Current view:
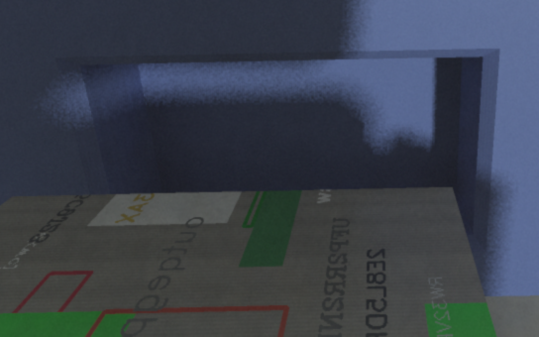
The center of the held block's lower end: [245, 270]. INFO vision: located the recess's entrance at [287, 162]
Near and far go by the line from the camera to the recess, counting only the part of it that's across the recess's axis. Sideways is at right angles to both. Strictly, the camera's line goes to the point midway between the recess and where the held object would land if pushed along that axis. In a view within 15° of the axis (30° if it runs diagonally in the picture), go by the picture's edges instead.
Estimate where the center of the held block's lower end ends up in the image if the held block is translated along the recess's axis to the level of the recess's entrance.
[268, 208]
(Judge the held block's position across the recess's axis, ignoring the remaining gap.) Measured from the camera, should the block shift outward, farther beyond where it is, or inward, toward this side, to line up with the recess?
Inward
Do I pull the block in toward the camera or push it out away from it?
Pull it in toward the camera, 9.9 mm.
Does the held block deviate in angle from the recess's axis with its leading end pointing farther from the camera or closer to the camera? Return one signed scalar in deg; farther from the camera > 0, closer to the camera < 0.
0
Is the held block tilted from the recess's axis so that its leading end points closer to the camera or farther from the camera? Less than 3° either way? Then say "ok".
ok
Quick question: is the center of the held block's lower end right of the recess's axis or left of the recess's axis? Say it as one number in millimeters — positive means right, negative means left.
-0.6
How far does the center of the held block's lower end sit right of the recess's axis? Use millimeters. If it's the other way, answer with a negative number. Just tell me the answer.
-0.6
